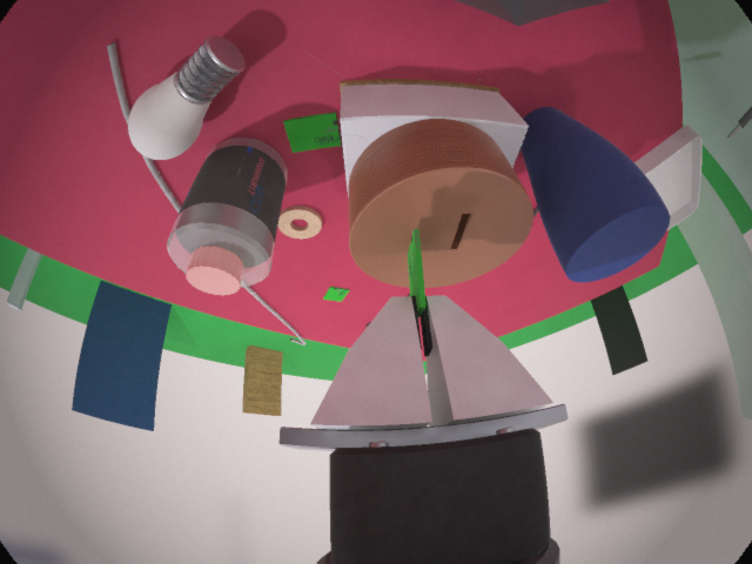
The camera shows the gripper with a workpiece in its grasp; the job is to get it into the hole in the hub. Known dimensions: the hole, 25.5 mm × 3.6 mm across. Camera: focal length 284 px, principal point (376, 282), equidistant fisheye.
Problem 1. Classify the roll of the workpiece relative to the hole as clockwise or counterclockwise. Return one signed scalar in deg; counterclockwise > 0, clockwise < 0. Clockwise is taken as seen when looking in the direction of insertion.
0

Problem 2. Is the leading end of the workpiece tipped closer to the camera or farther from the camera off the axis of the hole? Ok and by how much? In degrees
closer, 8 degrees

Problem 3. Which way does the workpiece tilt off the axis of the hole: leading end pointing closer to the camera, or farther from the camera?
closer

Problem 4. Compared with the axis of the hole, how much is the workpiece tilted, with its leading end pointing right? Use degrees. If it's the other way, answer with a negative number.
5

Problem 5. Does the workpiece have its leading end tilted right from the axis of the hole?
yes
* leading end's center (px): (412, 242)
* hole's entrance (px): (460, 233)
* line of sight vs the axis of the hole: 54 degrees
